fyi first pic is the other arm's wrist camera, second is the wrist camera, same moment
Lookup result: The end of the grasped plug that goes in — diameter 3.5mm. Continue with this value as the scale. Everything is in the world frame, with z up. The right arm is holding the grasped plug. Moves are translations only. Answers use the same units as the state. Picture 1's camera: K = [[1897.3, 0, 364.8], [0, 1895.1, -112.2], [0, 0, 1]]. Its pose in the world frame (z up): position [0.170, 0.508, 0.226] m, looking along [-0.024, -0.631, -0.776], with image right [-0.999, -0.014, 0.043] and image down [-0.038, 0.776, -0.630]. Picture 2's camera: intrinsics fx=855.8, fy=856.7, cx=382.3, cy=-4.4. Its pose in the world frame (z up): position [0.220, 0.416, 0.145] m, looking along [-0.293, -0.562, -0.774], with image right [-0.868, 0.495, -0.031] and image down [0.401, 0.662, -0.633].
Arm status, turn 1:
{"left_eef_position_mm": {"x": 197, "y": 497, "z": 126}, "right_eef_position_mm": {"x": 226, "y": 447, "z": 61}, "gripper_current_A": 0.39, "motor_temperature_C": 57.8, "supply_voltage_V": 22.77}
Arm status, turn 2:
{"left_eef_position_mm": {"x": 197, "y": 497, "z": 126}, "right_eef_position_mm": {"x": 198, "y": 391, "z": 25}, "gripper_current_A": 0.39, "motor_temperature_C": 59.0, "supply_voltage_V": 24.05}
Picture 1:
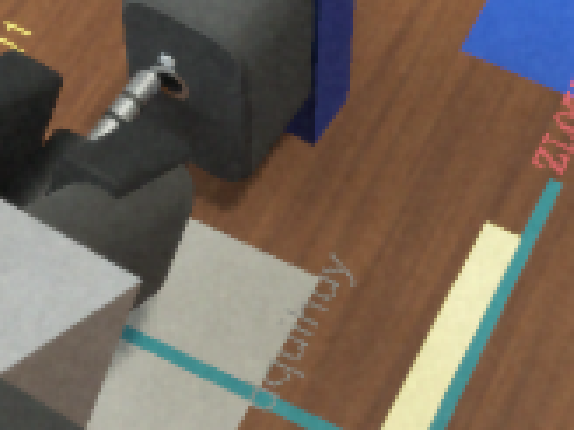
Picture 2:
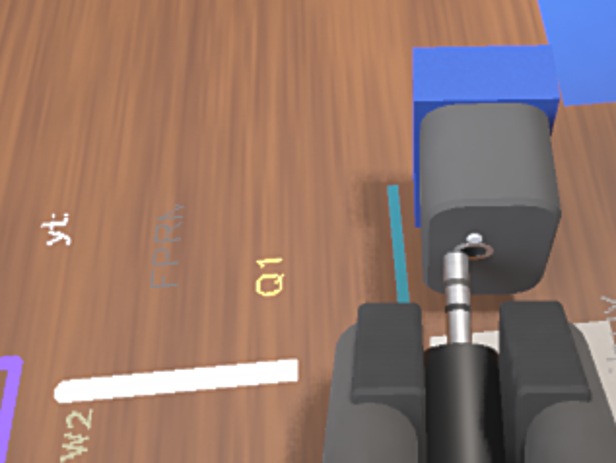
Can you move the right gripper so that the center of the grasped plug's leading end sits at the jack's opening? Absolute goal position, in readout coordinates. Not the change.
{"x": 196, "y": 392, "z": 25}
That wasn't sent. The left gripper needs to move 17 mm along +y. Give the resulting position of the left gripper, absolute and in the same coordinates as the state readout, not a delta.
{"x": 197, "y": 514, "z": 126}
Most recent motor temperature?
59.0 C
